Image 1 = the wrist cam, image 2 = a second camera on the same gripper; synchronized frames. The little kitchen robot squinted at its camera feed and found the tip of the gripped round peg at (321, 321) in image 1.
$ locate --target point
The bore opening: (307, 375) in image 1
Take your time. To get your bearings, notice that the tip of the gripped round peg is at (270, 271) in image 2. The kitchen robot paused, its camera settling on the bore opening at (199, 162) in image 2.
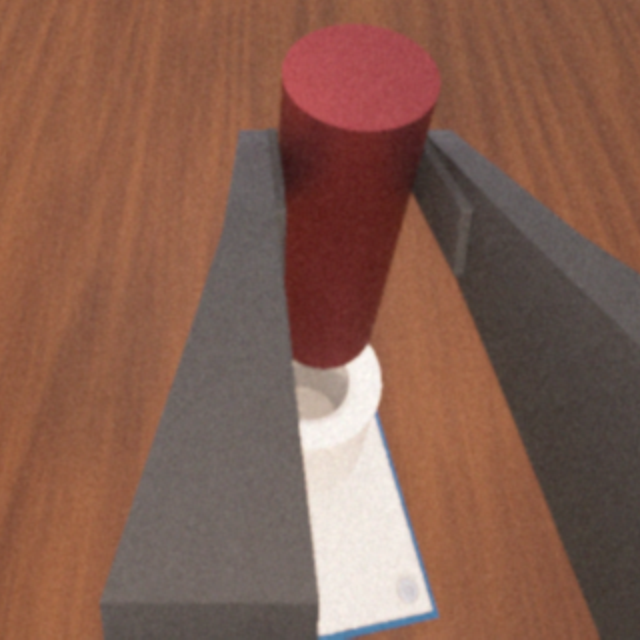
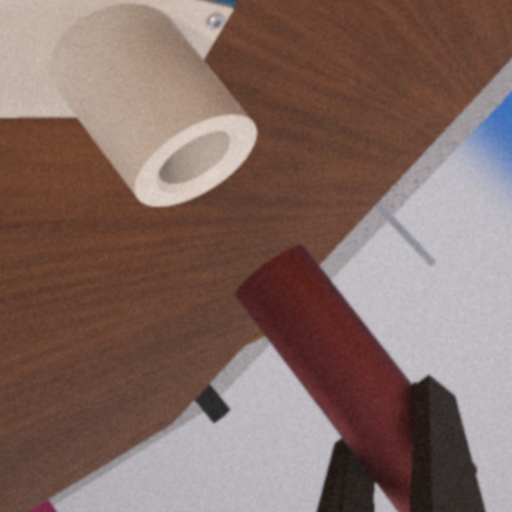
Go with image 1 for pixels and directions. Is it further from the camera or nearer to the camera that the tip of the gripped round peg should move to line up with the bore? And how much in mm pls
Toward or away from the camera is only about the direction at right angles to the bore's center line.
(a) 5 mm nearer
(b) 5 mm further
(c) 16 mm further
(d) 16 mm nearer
b
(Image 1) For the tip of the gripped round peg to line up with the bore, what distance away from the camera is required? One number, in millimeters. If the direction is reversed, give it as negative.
5
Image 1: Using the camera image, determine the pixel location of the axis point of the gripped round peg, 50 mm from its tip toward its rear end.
(342, 187)
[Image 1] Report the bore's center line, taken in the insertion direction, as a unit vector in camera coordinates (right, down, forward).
[0.00, 0.65, 0.76]
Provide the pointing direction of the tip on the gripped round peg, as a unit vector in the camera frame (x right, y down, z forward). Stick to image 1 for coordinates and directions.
[0.00, 0.65, 0.76]
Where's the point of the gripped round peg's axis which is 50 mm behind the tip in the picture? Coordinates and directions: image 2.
(378, 412)
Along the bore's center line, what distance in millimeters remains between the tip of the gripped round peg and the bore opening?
41 mm
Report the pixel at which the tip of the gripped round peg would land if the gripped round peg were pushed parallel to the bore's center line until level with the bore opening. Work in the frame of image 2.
(187, 162)
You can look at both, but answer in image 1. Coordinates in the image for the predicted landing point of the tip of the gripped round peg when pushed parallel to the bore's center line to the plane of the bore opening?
(309, 393)
